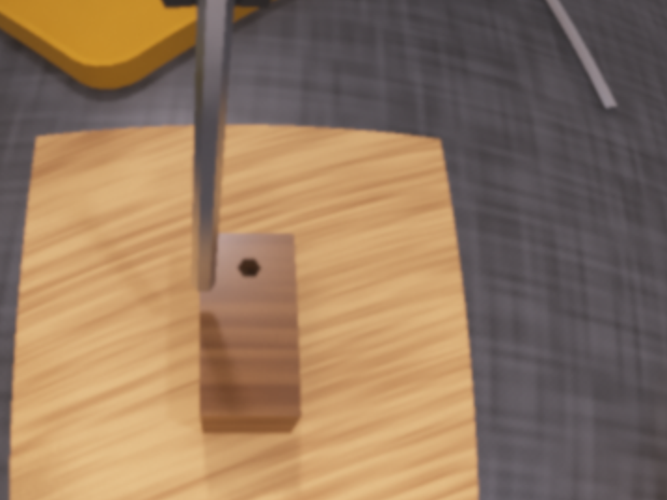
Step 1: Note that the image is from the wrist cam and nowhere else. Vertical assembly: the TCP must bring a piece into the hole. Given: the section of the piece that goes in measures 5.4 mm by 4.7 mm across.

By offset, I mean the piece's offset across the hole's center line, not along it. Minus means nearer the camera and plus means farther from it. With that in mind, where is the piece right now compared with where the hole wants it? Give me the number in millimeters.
-8.6 mm

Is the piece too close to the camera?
Yes.

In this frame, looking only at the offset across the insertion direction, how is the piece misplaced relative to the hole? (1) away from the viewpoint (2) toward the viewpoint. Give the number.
2

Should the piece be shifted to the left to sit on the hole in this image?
No

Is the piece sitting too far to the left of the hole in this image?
Yes

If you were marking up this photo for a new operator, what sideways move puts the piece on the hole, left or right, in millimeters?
Right, 10.4 mm

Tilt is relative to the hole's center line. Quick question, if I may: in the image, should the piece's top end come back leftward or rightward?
It should come back 2.2° leftward.

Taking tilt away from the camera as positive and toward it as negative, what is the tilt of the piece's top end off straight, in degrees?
+16.9°
